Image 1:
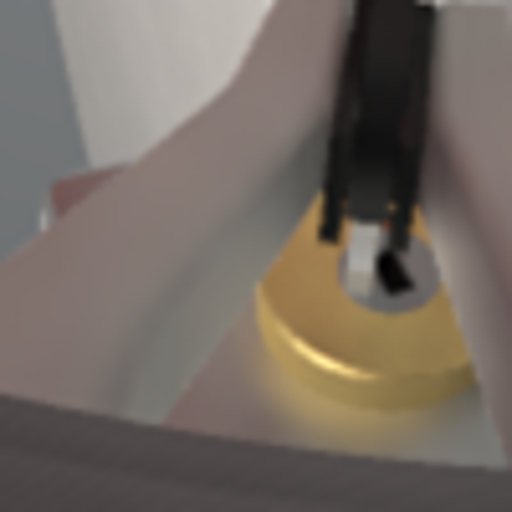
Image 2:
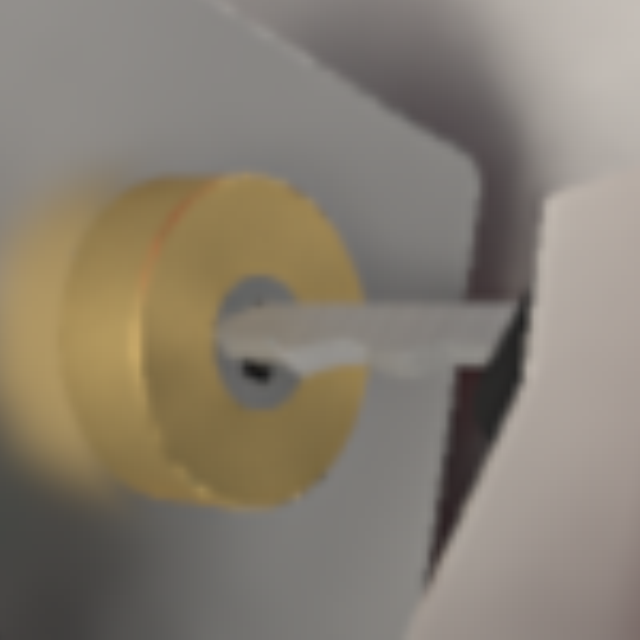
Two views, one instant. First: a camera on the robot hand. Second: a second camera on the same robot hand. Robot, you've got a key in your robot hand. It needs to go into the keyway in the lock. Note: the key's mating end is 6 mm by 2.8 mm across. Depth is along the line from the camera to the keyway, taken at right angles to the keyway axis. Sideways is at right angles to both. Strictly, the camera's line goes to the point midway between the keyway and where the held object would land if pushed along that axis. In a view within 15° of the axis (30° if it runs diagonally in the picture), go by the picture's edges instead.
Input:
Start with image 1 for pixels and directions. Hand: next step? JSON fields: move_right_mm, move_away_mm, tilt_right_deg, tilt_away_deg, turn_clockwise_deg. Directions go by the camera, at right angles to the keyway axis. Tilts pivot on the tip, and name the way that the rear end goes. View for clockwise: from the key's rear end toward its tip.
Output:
{"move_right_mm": 3.4, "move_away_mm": 3.1, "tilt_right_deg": 0, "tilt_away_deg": 0, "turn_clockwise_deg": -30}
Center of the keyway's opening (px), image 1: [390, 271]
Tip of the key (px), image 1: [357, 288]
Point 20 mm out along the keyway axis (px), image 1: [406, 176]
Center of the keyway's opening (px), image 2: [261, 342]
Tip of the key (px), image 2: [226, 338]
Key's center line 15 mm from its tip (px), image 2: [376, 342]
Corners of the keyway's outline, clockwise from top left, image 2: [255, 299], [282, 311], [268, 385], [240, 374]
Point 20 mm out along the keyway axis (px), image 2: [464, 346]
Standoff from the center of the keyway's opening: 0.2 mm
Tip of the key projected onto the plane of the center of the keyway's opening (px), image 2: [224, 338]
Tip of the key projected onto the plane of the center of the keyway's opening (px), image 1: [357, 289]
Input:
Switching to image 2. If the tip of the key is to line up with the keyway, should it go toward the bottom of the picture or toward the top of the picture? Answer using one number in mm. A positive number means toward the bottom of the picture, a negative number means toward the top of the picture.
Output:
0.3
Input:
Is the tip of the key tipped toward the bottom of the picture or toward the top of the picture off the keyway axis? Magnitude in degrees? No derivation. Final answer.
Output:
0.0 degrees
